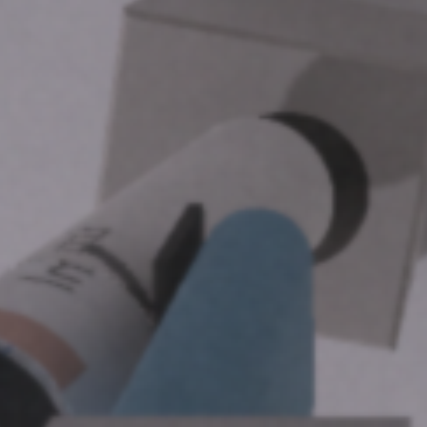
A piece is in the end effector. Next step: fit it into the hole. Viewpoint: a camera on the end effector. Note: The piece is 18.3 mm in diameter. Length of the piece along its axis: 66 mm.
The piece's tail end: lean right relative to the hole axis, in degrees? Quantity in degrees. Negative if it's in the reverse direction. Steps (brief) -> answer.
Leading end at [257, 193]
50 mm back along its center line: [58, 364]
If it were straight, that would be at [155, 347]
The difference has a component of 100.5 px left
At about 11.69 px/mm, that's 100.5 / 11.69 = 8.6 mm
Its tail end leans asin(8.6 / 50) = 10° that way, so its leading end points right
Final answer: -10
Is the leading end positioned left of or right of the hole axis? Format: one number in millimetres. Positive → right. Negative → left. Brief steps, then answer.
Leading end at [257, 193], hole at [289, 191]
Gap along the axis ≈ 8.4 mm
Pushed straight in, it lands at [270, 175]
Its miss has a component of 18.6 px left
Scale that way ≈ 8.26 px/mm
Offset = 18.6 / 8.26 = 2.3 mm
Final answer: -2.3
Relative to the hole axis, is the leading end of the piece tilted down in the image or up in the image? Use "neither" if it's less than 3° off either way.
neither
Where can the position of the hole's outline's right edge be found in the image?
[369, 191]
